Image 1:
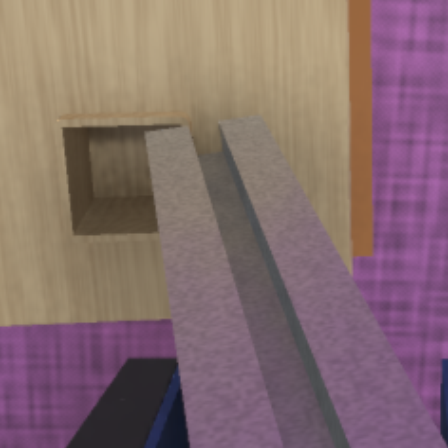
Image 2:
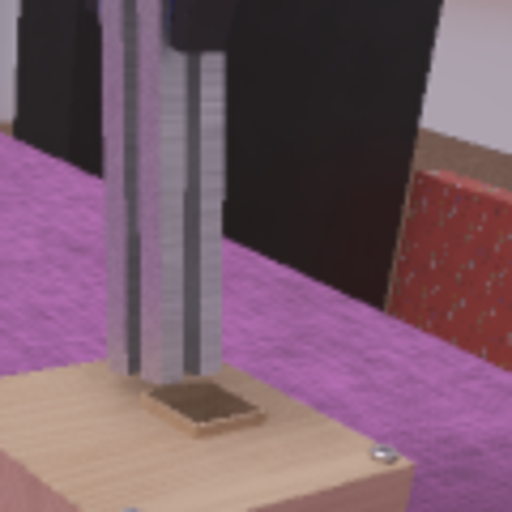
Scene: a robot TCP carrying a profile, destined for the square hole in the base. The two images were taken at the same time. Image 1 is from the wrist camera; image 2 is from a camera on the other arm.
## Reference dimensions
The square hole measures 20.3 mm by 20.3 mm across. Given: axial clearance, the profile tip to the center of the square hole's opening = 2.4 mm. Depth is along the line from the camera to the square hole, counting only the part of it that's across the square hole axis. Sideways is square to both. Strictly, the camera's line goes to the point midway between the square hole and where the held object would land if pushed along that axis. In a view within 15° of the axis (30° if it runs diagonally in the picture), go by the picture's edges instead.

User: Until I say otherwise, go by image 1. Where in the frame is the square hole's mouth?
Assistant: [126, 180]

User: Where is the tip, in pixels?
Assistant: [211, 177]

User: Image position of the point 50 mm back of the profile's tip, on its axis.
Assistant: [250, 299]

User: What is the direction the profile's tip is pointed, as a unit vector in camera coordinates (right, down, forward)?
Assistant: [-0.27, -0.29, 0.92]

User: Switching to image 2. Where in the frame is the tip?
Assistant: [164, 371]

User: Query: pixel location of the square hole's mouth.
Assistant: [203, 401]

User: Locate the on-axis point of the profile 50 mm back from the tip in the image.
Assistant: [163, 164]

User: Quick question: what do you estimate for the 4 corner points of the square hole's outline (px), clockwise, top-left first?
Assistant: [145, 393], [209, 380], [262, 410], [197, 424]

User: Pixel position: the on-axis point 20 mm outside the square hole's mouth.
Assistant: [213, 323]

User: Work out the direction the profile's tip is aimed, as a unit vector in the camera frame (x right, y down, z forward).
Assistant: [0.00, 0.94, 0.34]

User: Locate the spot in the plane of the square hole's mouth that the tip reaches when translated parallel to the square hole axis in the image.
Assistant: [163, 380]

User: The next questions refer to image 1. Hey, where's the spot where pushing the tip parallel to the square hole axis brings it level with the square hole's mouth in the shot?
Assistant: [212, 172]

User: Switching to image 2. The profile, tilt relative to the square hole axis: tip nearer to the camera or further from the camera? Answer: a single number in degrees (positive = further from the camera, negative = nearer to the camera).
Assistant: -8

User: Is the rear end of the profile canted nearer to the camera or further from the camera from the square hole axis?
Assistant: further

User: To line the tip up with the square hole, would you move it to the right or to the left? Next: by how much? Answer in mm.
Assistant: right, 10.5 mm

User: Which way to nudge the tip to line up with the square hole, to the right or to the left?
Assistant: right

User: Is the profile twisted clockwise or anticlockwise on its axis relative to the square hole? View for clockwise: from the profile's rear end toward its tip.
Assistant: anticlockwise

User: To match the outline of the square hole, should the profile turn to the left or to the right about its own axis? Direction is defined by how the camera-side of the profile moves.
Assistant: left

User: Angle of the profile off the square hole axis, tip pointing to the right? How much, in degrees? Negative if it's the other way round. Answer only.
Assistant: 6

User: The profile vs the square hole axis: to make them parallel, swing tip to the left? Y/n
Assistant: yes

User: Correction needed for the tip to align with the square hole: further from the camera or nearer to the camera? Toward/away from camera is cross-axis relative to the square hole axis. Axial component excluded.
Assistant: nearer

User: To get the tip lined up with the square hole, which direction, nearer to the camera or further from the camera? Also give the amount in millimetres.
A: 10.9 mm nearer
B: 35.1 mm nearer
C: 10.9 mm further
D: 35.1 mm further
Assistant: A

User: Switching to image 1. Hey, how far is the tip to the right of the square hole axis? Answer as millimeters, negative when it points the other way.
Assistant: 13.7

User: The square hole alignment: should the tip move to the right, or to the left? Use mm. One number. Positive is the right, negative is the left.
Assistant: -13.7
